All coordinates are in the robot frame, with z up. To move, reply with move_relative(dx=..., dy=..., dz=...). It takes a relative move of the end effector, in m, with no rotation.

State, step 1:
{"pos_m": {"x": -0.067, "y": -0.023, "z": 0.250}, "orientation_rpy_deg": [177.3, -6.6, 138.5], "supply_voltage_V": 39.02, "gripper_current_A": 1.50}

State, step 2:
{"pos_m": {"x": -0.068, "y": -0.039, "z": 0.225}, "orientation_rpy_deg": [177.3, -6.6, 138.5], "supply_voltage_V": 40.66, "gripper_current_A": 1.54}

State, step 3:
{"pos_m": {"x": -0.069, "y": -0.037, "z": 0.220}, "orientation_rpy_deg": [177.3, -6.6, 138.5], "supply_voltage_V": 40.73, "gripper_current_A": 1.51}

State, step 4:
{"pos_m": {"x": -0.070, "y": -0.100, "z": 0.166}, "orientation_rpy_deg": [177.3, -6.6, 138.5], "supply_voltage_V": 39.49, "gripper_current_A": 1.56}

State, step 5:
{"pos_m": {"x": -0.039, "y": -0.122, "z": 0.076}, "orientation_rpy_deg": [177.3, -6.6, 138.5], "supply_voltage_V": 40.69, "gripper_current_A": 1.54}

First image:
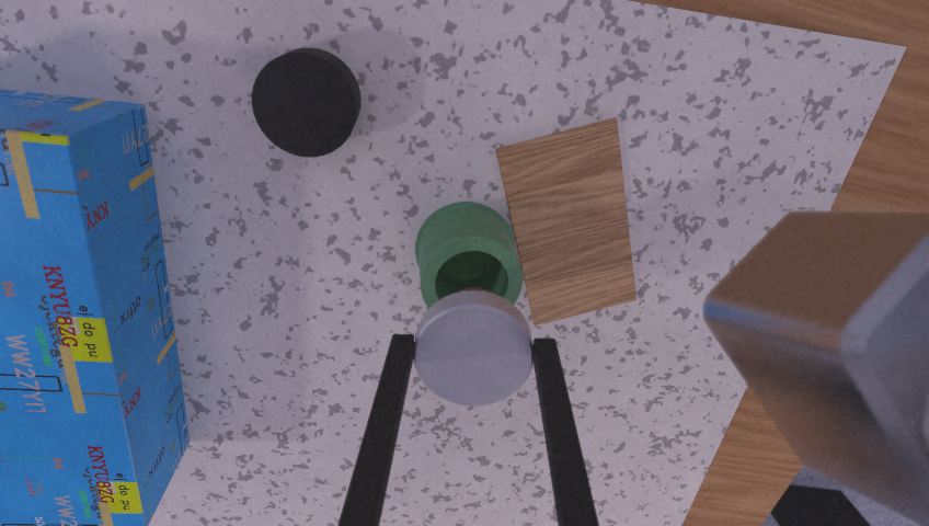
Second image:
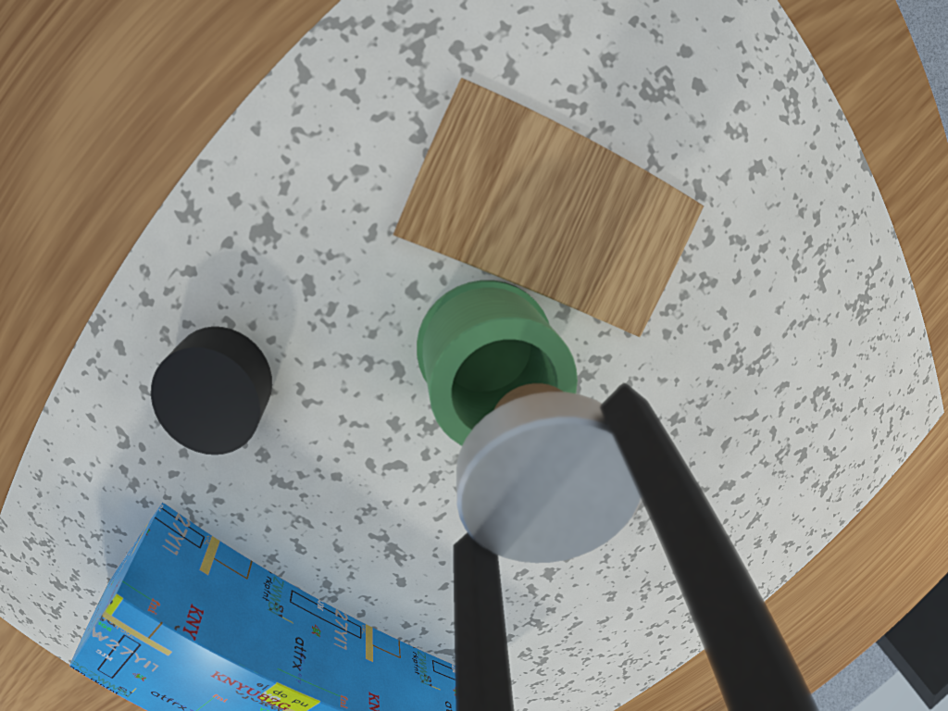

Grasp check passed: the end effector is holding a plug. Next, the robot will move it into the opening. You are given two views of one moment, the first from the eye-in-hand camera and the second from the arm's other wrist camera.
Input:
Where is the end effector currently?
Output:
{"x": -0.039, "y": -0.122, "z": 0.076}
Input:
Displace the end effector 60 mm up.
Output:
move_relative(dx=0.000, dy=0.000, dz=0.060)
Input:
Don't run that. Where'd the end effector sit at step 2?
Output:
{"x": -0.068, "y": -0.039, "z": 0.225}
